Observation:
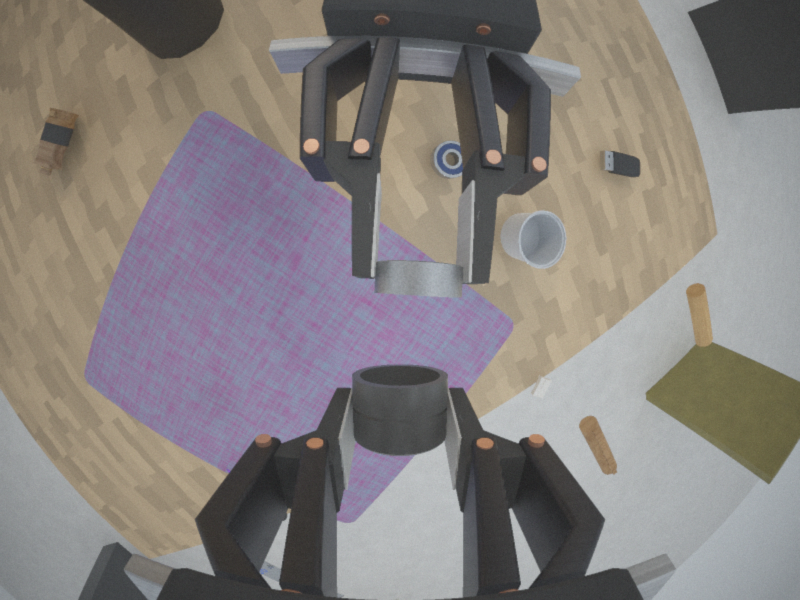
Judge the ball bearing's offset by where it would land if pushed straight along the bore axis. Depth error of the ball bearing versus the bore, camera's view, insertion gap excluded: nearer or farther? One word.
nearer

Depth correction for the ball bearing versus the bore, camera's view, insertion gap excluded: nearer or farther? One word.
farther

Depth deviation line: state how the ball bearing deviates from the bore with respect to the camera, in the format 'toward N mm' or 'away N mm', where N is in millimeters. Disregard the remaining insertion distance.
toward 10 mm

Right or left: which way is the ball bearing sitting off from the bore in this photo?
right

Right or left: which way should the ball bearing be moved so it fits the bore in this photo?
left

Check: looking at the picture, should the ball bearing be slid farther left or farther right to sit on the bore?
Farther left

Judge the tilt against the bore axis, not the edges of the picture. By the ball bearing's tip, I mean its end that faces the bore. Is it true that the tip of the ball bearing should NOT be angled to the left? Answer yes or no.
yes

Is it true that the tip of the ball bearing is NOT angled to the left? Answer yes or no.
no
